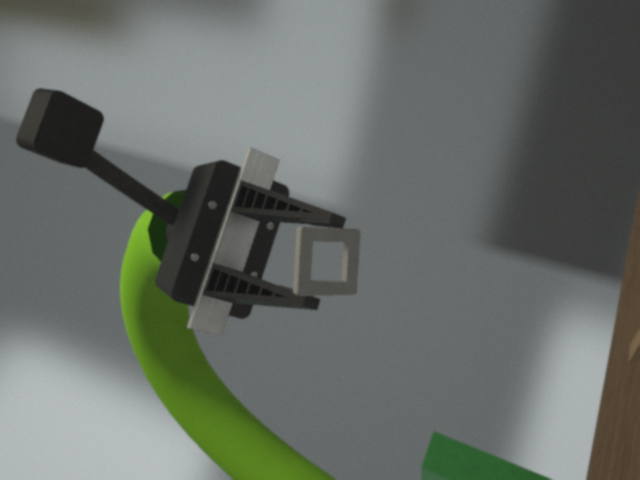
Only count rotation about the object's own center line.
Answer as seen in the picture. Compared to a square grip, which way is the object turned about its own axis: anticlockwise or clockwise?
anticlockwise
